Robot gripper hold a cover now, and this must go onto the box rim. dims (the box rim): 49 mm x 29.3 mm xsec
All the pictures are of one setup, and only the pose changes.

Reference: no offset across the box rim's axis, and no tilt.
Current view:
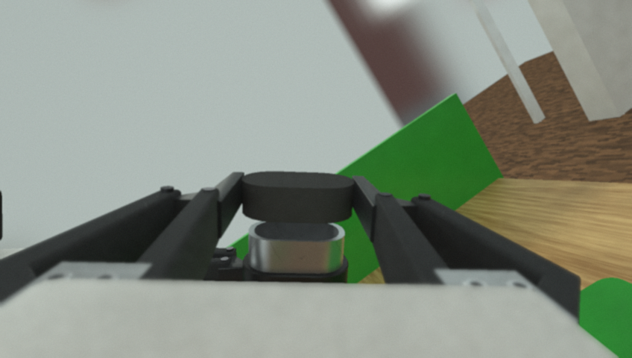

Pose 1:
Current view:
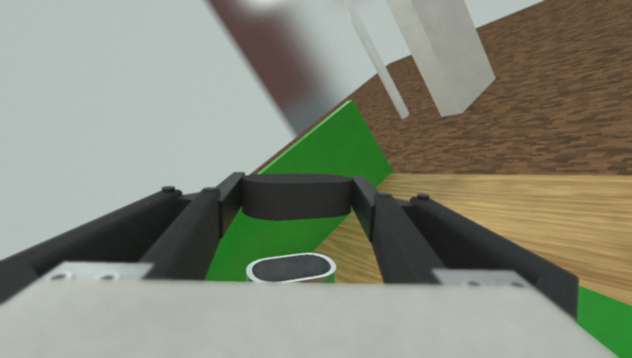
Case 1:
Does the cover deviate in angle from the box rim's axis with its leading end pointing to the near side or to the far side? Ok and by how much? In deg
near side, 5.3°

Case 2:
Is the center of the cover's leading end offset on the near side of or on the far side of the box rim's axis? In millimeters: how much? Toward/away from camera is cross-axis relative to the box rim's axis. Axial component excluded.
near side, 6 mm

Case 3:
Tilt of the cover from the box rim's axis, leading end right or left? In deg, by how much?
left, 0.2°

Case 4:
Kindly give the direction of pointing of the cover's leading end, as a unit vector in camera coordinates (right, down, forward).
[-0.04, 0.99, 0.13]

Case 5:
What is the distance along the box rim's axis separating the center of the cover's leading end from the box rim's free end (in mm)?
34 mm

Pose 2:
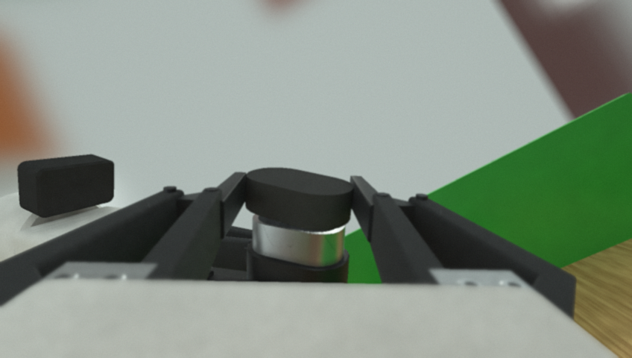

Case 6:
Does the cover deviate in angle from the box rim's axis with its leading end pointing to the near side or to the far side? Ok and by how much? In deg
far side, 2.2°

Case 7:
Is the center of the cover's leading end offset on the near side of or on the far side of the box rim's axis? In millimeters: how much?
near side, 2 mm

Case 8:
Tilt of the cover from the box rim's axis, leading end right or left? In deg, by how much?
left, 2.2°

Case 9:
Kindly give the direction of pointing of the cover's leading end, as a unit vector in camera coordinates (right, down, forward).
[-0.08, 0.96, 0.25]

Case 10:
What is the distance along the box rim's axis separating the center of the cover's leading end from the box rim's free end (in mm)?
6 mm
